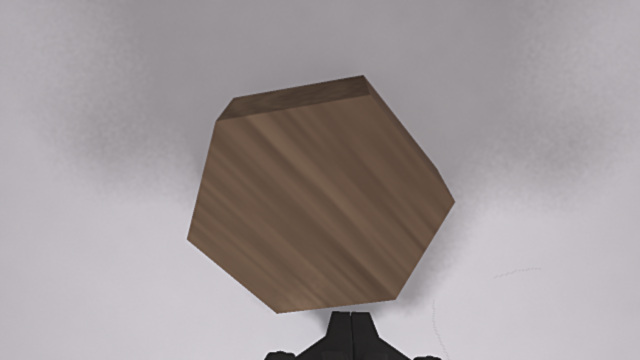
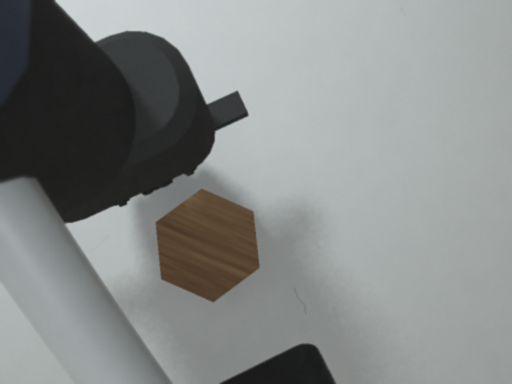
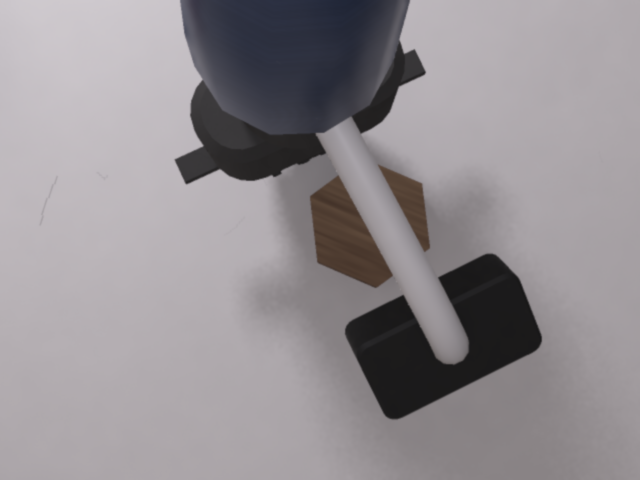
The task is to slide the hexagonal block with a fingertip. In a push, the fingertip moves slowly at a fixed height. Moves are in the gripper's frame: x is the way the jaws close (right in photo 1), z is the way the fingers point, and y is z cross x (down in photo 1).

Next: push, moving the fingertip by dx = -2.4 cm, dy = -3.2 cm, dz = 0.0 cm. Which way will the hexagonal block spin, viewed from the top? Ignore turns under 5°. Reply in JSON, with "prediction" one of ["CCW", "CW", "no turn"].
{"prediction": "CW"}
